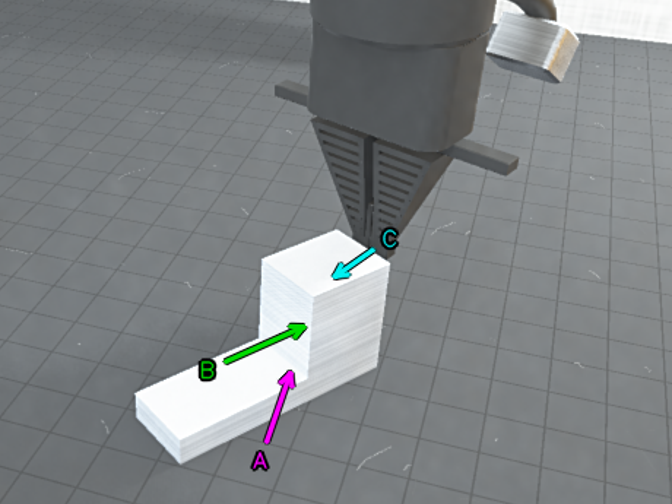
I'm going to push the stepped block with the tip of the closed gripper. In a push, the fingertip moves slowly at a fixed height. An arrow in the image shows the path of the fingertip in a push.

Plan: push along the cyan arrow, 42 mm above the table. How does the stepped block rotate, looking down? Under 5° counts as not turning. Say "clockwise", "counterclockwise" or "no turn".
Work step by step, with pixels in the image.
The push goes from [372, 249] to [335, 276].
In the image, it goes mostly left.
The center of mass is at [295, 336]. Projected to the push's height, it's at [297, 304].
The push's line passes through the center of mass.
Pushing left, through the center of mass, slides it with almost no turn.
Answer: no turn
